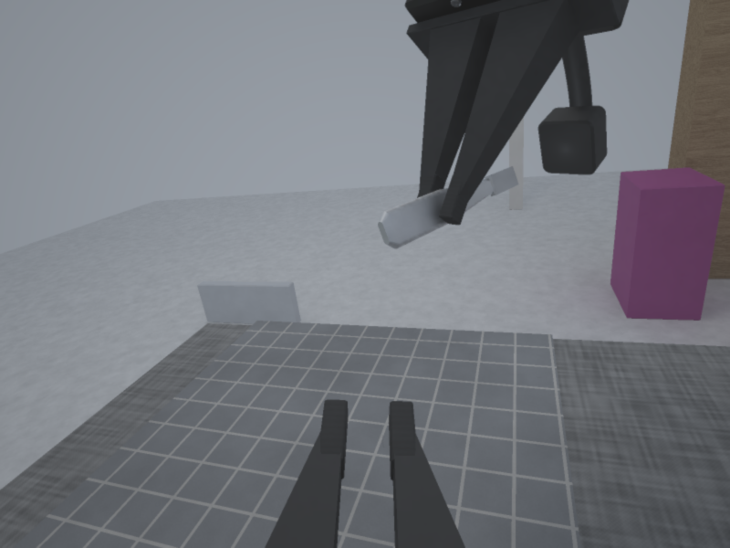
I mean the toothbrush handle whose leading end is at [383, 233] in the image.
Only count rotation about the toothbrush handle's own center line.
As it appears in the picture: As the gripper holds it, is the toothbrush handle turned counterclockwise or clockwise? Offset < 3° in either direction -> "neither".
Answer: Counterclockwise

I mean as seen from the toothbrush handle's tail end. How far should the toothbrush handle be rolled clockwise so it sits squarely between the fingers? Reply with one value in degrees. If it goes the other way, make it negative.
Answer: -19.2

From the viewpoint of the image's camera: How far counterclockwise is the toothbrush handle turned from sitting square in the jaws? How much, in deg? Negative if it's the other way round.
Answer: +19.2

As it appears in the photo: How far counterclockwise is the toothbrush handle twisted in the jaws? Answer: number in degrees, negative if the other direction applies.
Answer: +19.2
